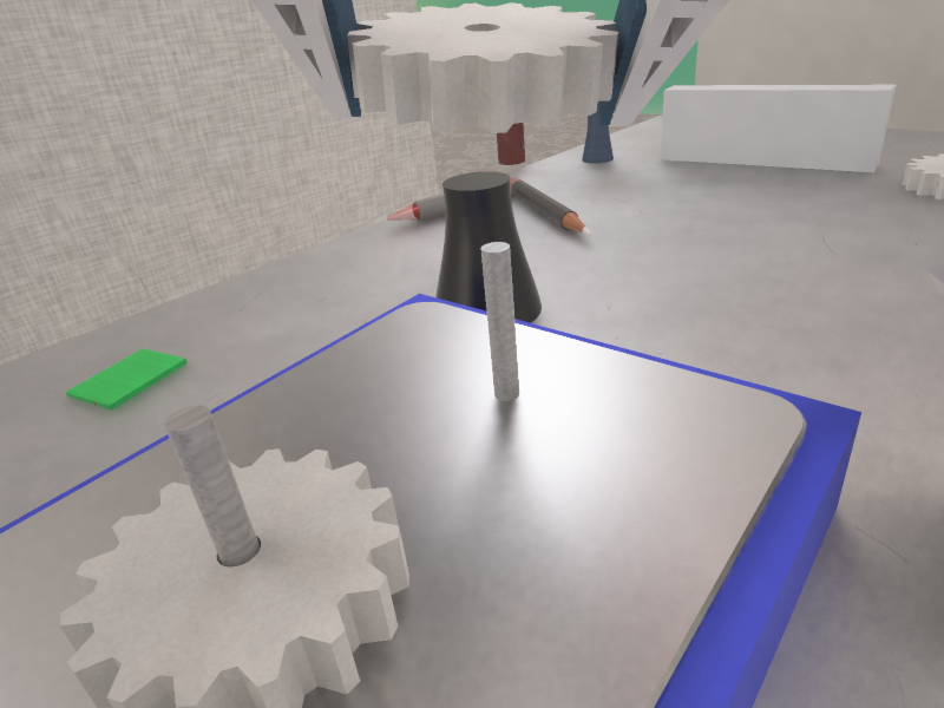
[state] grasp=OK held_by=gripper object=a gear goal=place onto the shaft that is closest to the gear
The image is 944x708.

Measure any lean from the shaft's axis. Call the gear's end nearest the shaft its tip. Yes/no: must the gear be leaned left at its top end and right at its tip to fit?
yes
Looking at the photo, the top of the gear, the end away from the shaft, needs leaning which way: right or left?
left
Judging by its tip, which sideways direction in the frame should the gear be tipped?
Right
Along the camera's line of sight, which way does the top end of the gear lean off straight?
Toward the camera
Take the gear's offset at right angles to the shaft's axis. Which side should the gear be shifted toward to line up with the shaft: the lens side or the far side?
the lens side
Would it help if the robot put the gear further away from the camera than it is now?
No
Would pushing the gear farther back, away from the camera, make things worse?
Yes
